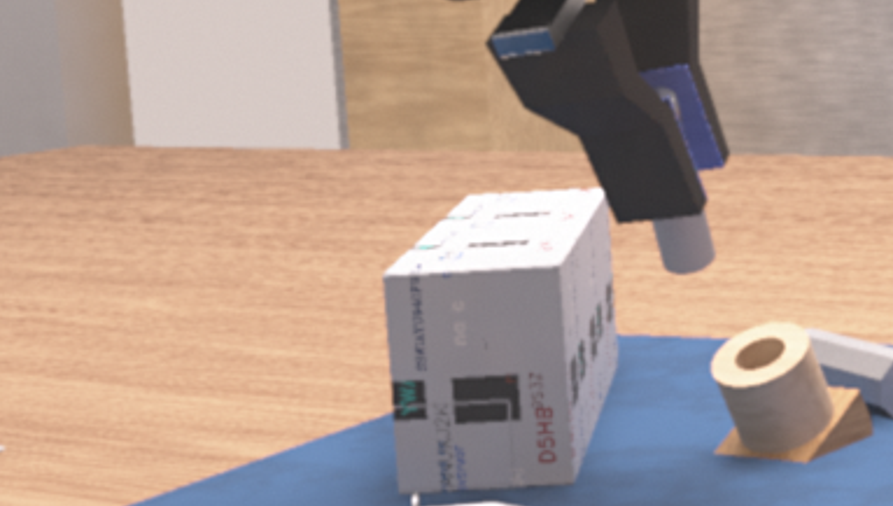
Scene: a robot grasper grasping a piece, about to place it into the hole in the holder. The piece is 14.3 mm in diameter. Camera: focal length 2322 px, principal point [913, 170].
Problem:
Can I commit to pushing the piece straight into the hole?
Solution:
Not yet. Swing the piece's rear end 7° left and 4° to the far side, pivoting on its tip. Shift the piece 8.1 mm right and 2.9 mm to the near side. Then slide it straight in.
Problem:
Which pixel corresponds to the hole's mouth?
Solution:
[760, 353]
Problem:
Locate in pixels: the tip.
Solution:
[689, 260]
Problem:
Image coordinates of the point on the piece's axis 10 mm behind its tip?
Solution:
[681, 229]
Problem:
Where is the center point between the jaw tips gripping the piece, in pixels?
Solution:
[674, 188]
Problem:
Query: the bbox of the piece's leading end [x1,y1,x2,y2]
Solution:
[663, 244, 715, 275]
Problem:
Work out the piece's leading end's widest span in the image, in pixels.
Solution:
54 px
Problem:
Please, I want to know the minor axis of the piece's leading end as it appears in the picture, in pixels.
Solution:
29 px
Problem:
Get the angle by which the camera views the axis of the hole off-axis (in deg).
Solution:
58°
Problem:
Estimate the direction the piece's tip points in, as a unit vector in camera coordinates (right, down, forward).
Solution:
[0.16, 0.83, 0.53]
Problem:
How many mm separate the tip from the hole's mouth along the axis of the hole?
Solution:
33.6 mm
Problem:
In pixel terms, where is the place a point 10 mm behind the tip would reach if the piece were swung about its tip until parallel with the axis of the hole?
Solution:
[677, 229]
